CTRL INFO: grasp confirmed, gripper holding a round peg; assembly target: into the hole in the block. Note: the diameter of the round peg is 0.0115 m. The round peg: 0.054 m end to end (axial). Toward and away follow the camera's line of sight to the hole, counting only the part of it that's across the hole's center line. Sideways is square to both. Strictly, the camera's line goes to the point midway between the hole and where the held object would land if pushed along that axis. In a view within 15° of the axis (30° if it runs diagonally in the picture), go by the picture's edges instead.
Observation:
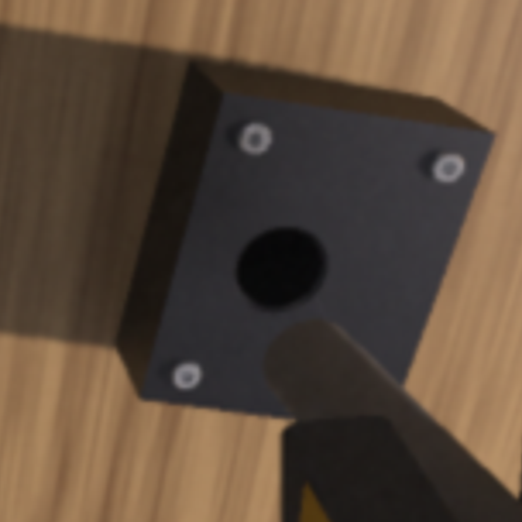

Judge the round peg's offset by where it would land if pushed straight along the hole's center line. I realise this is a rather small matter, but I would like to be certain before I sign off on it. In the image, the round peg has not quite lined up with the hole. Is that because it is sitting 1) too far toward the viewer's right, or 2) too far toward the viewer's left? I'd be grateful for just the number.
2
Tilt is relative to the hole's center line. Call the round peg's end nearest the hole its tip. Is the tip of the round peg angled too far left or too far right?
Too far left
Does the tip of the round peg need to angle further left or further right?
Further right
